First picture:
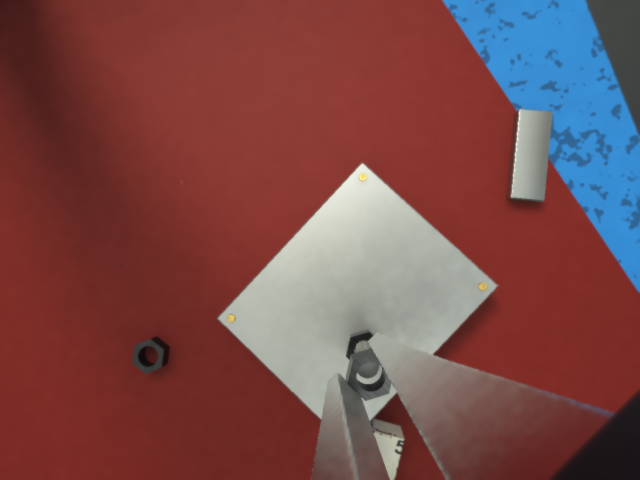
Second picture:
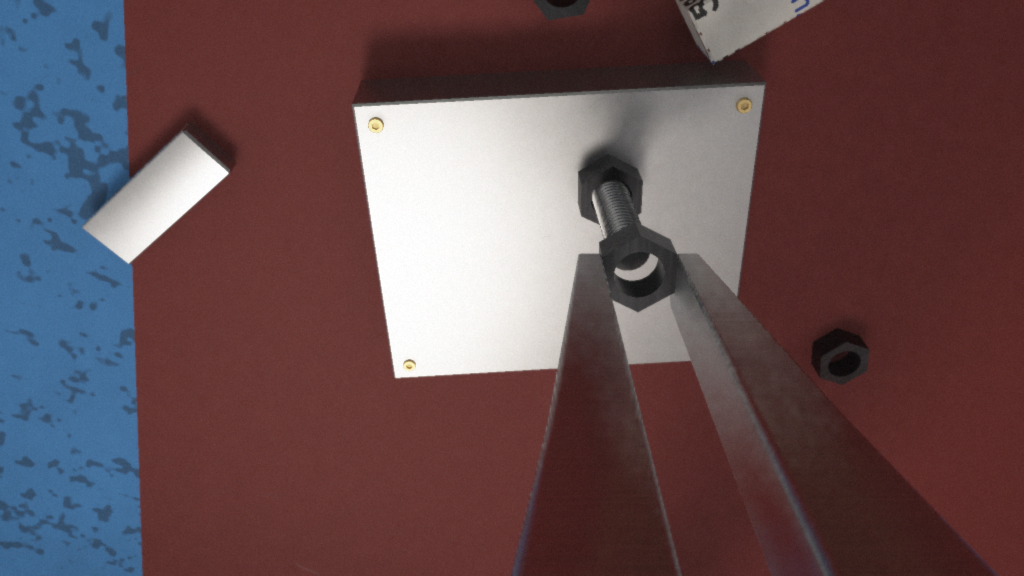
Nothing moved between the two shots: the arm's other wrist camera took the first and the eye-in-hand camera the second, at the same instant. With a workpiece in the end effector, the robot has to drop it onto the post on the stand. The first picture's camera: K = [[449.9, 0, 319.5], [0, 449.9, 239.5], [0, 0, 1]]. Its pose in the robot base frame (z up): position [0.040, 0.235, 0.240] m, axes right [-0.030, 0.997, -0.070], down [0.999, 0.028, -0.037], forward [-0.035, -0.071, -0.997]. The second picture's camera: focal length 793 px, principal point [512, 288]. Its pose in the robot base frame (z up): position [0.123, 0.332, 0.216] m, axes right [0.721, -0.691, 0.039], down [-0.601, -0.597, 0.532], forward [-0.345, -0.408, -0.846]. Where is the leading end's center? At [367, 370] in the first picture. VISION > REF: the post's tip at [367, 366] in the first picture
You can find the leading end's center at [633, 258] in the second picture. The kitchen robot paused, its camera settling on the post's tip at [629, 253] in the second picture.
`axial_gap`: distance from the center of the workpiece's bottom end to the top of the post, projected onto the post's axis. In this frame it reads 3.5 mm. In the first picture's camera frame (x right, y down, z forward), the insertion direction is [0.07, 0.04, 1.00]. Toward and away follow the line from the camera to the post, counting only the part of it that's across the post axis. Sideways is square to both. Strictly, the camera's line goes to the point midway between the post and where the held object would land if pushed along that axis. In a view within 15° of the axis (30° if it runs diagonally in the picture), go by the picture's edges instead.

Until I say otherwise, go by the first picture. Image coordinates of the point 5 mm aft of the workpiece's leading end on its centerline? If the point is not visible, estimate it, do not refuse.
[369, 374]

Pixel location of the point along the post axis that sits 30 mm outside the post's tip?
[370, 388]

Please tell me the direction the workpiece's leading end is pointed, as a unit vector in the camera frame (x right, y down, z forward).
[-0.03, -0.01, 1.00]

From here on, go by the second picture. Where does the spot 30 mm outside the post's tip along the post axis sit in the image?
[654, 328]

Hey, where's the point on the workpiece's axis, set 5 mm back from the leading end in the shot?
[636, 268]

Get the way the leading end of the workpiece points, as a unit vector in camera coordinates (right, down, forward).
[0.00, -0.45, 0.89]

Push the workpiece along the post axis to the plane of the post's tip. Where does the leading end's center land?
[631, 251]

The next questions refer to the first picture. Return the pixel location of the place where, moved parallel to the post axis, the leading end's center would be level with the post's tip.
[367, 368]

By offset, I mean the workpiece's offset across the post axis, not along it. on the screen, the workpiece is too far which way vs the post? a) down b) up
a

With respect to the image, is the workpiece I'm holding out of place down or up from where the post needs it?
down

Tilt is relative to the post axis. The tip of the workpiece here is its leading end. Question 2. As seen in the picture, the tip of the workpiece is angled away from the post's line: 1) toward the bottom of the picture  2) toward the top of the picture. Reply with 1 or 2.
2

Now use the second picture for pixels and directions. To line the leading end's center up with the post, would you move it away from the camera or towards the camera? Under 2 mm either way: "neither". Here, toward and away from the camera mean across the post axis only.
neither

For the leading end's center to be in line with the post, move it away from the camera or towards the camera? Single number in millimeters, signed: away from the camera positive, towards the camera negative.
0.4
